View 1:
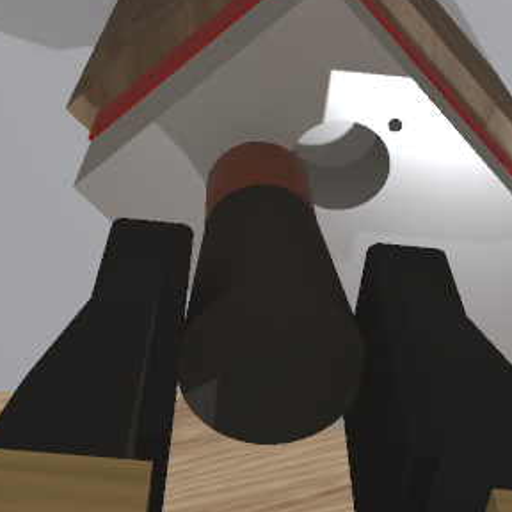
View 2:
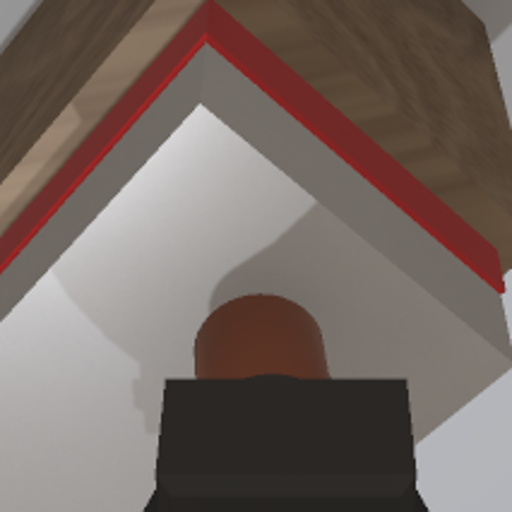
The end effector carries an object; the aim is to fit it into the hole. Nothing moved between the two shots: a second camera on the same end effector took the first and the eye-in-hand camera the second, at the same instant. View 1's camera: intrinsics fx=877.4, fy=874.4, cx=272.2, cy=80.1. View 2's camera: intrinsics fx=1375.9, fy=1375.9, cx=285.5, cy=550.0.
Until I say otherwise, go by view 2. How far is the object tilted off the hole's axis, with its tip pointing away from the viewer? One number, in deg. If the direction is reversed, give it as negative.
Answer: -1
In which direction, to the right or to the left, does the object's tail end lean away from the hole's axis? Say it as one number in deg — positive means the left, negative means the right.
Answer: -5
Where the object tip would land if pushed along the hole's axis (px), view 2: (258, 324)
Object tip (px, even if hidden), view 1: (257, 186)
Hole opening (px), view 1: (339, 166)
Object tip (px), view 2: (258, 345)
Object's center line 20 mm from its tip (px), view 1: (263, 258)
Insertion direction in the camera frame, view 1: [-0.01, -0.39, 0.92]
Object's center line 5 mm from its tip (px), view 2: (261, 372)
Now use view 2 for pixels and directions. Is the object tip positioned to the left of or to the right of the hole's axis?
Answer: Left
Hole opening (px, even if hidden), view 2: (280, 406)
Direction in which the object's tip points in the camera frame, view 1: [-0.05, -0.32, 0.95]
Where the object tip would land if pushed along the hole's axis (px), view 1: (257, 172)
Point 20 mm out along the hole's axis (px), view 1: (352, 243)
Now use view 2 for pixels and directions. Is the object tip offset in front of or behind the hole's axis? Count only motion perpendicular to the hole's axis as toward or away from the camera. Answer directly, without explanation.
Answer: In front
